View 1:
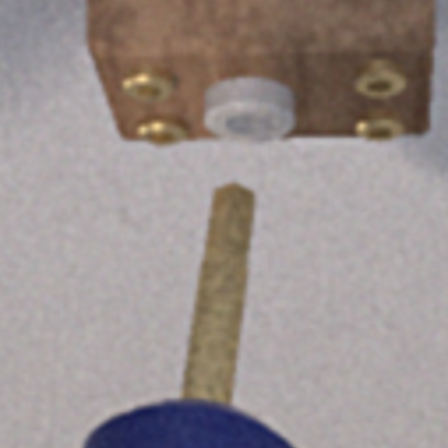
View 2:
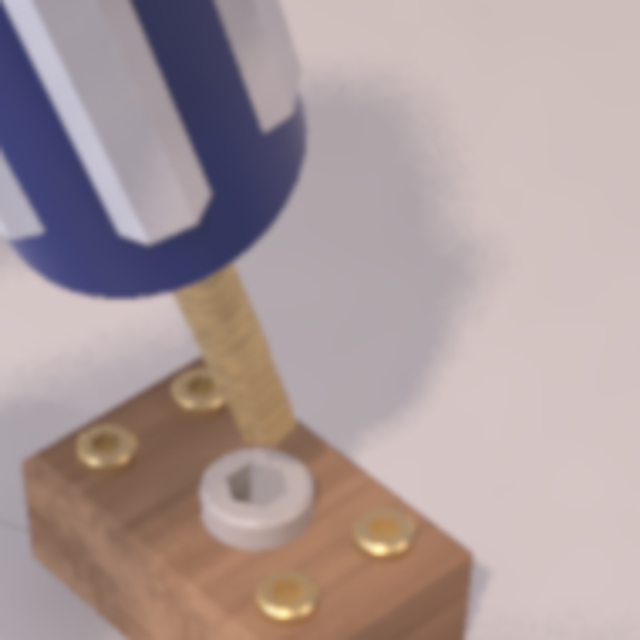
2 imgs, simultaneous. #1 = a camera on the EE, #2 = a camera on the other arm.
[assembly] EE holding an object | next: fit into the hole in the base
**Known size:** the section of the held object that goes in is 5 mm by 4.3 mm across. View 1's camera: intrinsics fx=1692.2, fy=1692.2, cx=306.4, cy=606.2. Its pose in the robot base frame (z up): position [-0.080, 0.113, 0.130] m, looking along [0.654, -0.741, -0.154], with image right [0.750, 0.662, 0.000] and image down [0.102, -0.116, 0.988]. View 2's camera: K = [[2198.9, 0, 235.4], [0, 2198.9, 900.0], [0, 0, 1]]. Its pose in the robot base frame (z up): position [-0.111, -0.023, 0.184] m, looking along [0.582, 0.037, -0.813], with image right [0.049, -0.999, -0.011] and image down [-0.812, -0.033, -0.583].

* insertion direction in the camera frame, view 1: [0.00, -0.99, 0.15]
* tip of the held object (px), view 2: (269,423)
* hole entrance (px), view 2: (257,484)
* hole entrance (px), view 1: (249,125)
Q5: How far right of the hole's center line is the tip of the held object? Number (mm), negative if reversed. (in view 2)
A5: 1
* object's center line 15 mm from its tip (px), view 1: (219,307)
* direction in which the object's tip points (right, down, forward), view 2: [0.24, 0.30, 0.92]
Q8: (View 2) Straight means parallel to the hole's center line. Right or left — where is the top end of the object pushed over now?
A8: It is pushed over to the left.
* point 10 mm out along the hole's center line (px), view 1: (249,215)
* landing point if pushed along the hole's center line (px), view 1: (235,125)
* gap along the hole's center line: 8 mm
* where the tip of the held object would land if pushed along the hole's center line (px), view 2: (268,493)
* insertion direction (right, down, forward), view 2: [0.01, 0.58, 0.81]
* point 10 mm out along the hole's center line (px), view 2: (256,393)
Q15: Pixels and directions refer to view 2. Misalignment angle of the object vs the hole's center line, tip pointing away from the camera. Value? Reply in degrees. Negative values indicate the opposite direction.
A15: 18
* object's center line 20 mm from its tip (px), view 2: (206,285)
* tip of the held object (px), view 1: (234,196)
